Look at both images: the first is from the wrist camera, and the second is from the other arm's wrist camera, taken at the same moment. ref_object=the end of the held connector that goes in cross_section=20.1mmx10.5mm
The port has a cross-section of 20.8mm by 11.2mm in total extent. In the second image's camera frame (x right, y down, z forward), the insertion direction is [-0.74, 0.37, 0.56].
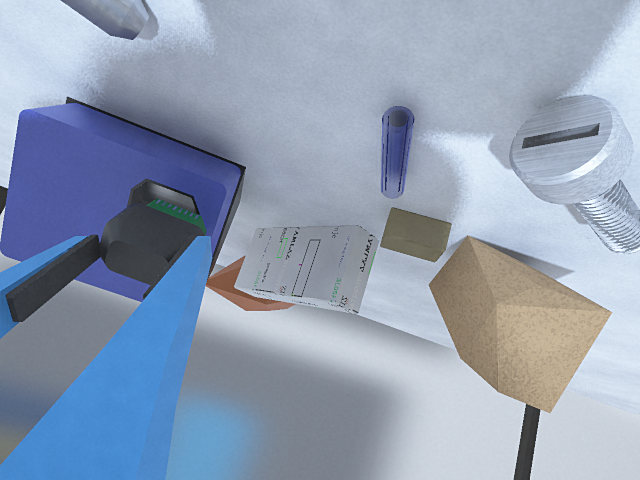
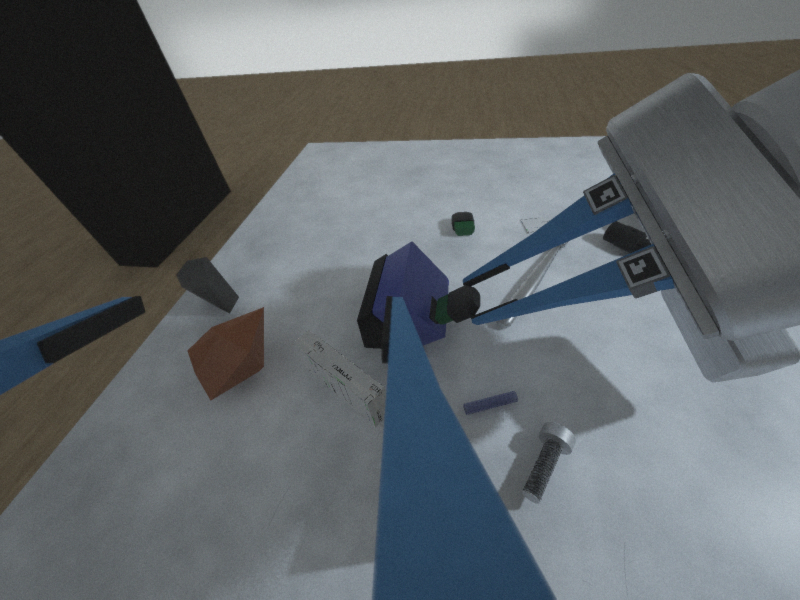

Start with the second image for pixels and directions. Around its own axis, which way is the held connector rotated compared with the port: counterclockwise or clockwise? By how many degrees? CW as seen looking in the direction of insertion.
2° clockwise
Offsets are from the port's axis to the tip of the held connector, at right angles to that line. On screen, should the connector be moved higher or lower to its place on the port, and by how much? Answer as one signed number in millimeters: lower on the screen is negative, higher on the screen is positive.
+3 mm
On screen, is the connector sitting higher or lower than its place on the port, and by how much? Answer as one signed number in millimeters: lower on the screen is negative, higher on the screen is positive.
-3 mm
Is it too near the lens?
Yes
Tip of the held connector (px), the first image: [174, 221]
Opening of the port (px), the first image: [164, 205]
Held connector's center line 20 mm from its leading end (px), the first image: [152, 246]
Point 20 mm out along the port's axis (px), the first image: [141, 226]
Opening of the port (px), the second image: [435, 311]
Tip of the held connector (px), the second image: [440, 313]
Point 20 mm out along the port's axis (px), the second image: [457, 301]
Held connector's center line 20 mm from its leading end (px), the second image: [463, 303]
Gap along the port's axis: 6 mm
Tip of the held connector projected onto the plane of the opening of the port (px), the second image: [433, 315]
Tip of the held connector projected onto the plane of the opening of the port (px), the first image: [180, 215]
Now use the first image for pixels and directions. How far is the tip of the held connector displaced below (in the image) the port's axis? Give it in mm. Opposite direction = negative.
4
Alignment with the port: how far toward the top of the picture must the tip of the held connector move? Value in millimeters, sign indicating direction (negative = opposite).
4
